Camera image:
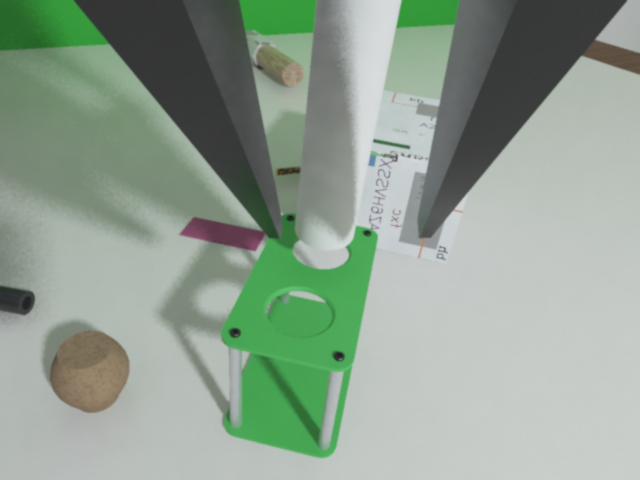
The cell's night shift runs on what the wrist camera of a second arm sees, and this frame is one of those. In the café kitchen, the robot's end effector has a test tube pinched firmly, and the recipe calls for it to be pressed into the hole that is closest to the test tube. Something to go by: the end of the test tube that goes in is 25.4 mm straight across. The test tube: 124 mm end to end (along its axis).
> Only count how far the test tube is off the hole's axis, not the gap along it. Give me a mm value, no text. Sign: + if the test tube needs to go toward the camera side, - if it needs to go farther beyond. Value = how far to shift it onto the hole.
-6.5
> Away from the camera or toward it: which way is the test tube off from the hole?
toward
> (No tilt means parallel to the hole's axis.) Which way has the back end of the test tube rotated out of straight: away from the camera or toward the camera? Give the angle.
Toward the camera, 6°
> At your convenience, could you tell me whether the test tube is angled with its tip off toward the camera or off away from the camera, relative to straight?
Away
